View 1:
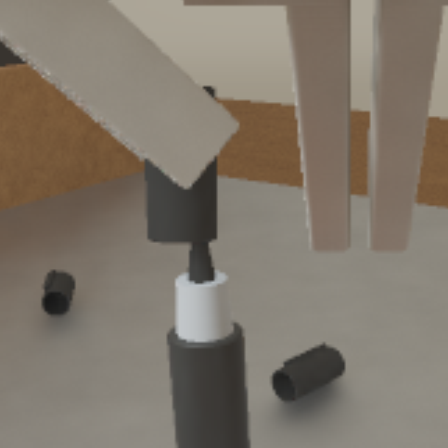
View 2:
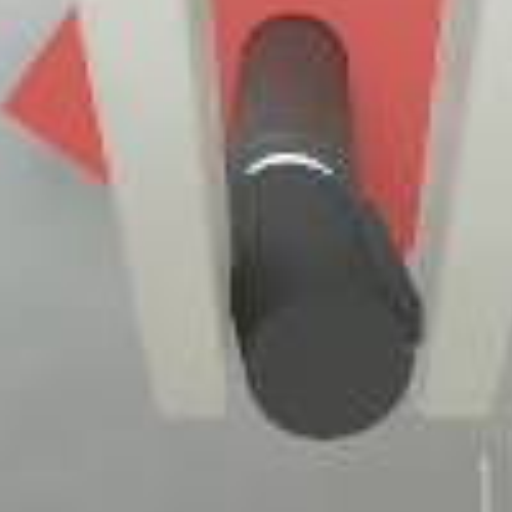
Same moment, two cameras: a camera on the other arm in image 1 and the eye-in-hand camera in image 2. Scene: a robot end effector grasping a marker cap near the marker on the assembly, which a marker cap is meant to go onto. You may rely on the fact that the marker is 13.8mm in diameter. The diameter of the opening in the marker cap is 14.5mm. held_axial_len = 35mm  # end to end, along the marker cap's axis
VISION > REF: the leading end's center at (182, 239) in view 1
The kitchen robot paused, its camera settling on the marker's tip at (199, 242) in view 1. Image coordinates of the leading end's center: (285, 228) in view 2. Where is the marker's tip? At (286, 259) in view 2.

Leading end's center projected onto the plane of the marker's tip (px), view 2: (285, 224)
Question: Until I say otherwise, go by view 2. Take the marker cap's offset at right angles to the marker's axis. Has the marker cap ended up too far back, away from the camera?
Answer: No
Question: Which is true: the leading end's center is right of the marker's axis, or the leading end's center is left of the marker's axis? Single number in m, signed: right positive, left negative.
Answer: -0.0003
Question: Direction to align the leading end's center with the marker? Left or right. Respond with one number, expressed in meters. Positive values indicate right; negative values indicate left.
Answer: 0.0003
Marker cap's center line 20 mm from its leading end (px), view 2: (308, 299)
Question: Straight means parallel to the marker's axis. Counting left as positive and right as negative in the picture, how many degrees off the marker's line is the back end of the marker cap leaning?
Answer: -8°
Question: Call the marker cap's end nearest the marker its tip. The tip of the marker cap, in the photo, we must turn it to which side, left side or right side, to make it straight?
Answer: right
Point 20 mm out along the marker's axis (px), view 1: (193, 160)
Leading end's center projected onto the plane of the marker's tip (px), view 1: (182, 245)
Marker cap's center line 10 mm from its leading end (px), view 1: (181, 197)
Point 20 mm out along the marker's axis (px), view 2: (284, 315)
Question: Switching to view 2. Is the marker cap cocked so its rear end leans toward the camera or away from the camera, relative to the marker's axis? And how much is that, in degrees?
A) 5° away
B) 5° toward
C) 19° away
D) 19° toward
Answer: A
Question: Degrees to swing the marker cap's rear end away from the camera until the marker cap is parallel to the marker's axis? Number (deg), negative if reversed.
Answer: -5
